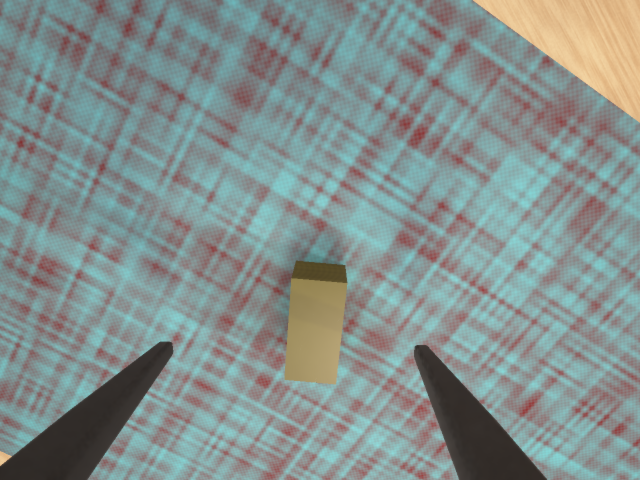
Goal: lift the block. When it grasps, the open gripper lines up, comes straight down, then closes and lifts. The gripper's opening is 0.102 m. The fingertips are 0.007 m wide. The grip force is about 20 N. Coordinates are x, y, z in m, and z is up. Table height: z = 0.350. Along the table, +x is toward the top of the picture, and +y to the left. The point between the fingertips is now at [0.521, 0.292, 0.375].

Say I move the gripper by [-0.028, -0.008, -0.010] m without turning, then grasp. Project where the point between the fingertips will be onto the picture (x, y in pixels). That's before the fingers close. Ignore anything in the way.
[312, 389]

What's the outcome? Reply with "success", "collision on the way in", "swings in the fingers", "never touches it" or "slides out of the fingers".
never touches it

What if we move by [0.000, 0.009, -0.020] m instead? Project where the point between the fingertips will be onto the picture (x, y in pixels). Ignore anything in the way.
[277, 325]

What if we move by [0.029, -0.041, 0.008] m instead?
[397, 295]

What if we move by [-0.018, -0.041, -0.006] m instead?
[385, 378]
